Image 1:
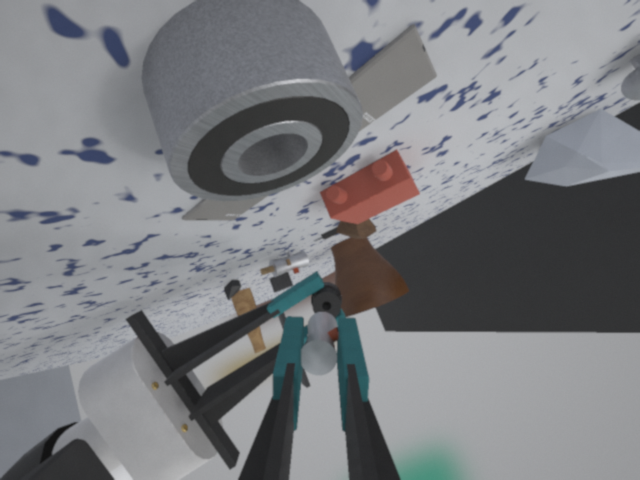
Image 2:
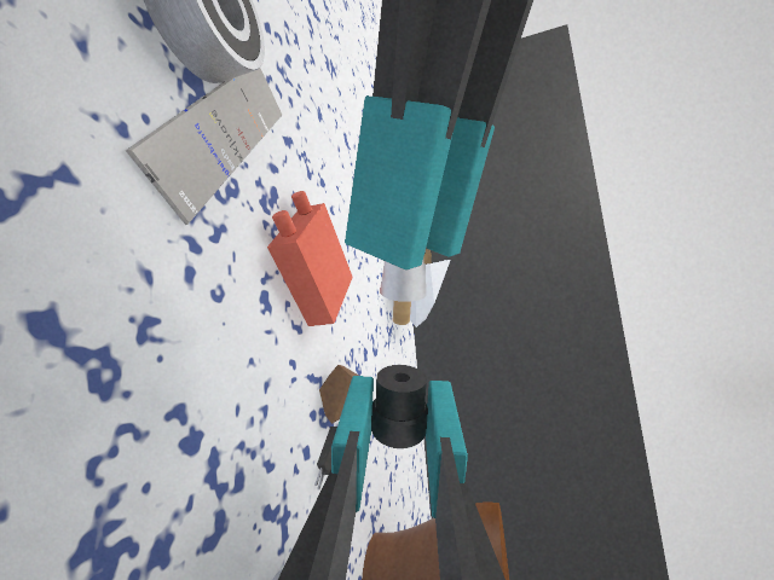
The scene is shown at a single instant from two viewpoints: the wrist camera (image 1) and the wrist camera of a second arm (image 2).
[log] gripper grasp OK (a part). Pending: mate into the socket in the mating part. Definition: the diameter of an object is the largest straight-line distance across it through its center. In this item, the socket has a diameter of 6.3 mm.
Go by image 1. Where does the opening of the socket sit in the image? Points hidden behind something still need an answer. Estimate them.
(326, 305)
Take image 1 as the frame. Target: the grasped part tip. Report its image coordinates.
(323, 318)
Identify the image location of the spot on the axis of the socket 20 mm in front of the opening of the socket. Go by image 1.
(327, 316)
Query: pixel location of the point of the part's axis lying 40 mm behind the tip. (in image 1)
(318, 352)
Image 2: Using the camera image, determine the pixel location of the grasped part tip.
(401, 321)
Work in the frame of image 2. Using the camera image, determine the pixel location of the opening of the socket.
(401, 377)
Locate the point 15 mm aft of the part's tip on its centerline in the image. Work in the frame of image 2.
(403, 281)
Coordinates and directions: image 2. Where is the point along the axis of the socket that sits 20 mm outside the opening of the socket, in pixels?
(404, 329)
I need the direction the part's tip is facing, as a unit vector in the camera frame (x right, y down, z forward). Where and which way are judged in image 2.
[-0.04, 0.93, 0.37]
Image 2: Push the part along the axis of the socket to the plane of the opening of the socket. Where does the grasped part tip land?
(398, 379)
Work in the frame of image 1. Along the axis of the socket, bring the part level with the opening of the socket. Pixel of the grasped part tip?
(323, 305)
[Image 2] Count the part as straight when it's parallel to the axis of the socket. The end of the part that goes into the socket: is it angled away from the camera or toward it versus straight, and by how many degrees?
Away from the camera, 4°
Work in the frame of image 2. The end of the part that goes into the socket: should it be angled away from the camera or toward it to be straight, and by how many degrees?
Toward the camera, 4°
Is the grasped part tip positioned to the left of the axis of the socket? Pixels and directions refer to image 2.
Yes
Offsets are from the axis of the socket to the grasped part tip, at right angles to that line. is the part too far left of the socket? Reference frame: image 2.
yes
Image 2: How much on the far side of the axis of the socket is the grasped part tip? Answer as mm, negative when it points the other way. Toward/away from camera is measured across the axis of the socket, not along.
-1.7
